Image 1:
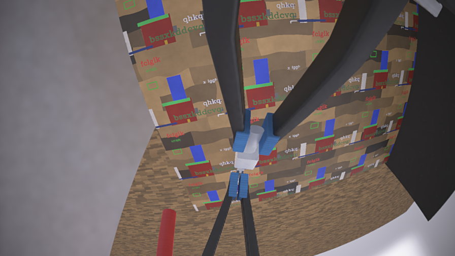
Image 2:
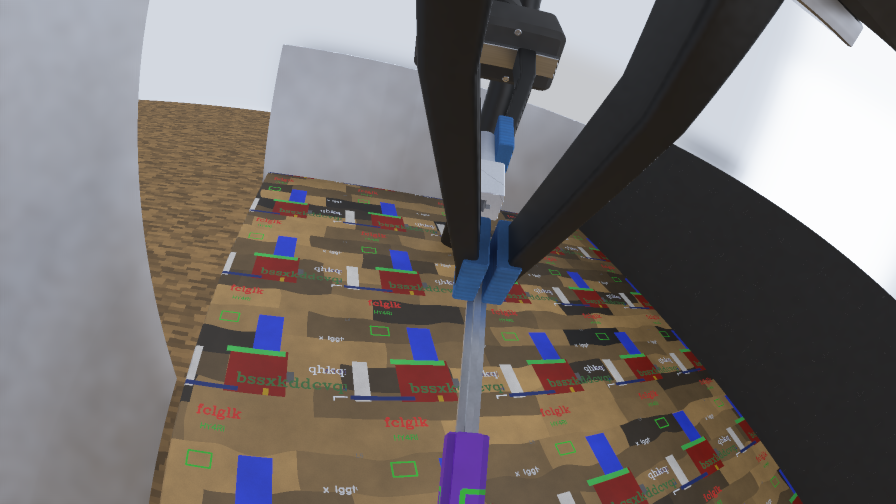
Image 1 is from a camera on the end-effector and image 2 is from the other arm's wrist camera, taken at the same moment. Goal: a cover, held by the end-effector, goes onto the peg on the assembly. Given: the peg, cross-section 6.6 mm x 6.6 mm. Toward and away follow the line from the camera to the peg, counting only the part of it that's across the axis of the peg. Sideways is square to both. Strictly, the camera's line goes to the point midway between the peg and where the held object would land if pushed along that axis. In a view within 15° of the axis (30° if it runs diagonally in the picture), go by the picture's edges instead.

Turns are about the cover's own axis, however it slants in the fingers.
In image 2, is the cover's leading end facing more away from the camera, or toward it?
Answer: Toward
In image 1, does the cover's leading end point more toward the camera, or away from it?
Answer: Away
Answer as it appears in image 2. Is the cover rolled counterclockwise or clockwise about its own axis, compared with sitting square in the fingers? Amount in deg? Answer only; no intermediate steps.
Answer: 0°
